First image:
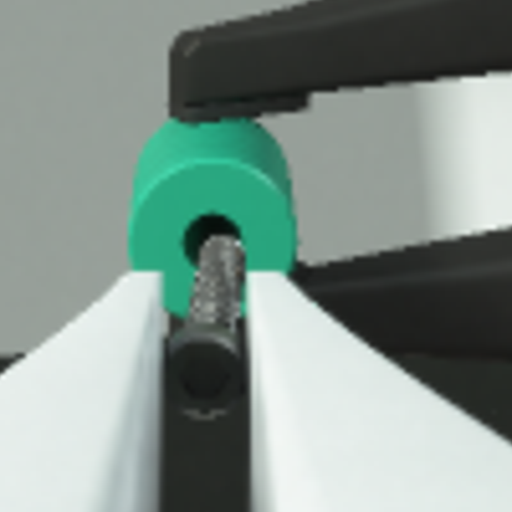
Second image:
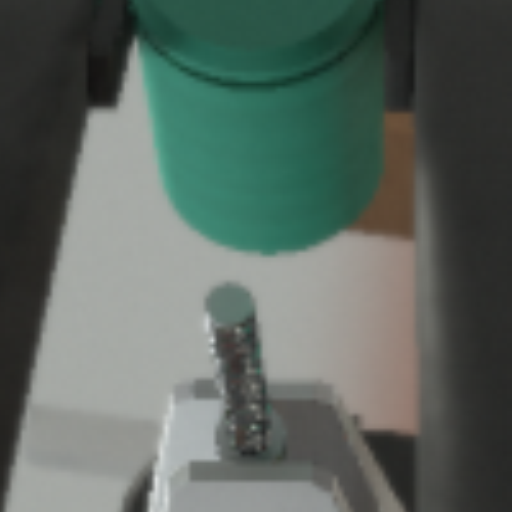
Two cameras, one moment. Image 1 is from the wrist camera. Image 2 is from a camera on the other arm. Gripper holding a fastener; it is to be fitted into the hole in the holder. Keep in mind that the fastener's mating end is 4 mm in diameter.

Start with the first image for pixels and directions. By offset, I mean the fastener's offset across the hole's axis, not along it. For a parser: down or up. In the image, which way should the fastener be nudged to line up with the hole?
down
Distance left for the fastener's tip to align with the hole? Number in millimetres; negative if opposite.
0.8
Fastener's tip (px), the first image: (222, 258)
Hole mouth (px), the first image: (212, 242)
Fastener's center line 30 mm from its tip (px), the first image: (205, 365)
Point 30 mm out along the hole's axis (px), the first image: (213, 335)
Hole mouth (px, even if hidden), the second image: (271, 156)
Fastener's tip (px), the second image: (228, 304)
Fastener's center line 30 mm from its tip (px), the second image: (250, 436)
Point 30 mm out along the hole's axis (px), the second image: (287, 340)
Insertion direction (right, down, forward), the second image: [0.01, -0.54, -0.84]
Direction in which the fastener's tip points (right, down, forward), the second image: [0.00, -0.50, -0.86]
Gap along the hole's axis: 21.8 mm
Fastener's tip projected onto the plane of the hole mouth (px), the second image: (210, 165)
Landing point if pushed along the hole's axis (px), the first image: (221, 197)
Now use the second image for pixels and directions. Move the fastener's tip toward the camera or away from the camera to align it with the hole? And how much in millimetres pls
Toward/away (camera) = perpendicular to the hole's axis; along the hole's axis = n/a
Away, 0.2 mm
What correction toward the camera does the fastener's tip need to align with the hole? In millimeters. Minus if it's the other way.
-0.2
